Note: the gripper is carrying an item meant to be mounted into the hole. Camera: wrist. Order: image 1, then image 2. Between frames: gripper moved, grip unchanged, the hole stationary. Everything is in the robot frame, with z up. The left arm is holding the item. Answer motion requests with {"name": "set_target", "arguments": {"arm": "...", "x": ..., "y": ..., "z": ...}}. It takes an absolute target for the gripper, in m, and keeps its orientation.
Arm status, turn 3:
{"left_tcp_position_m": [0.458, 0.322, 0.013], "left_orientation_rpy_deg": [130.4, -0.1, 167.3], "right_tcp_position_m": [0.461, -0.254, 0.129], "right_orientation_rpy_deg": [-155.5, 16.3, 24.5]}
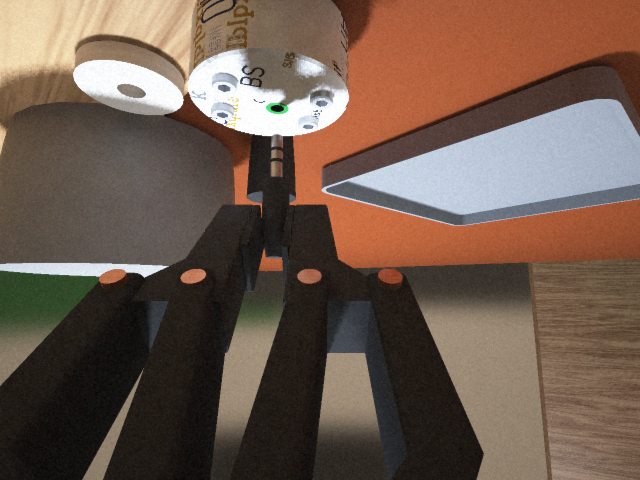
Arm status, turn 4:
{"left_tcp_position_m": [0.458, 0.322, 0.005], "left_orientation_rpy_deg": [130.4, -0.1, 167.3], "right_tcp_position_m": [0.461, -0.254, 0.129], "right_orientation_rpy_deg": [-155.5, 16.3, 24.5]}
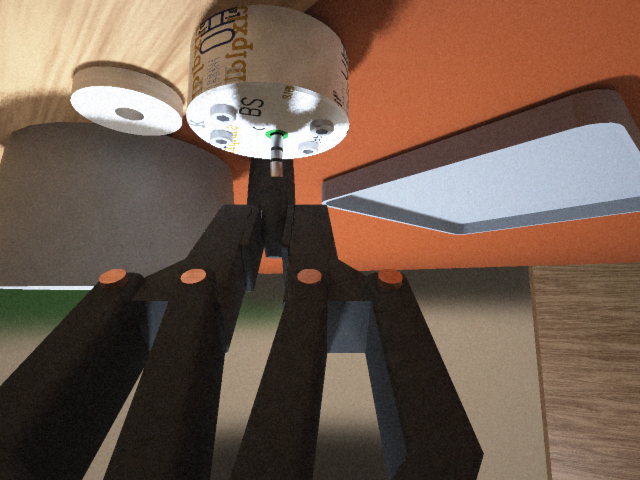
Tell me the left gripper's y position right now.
0.322
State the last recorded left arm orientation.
[130.4, -0.1, 167.3]
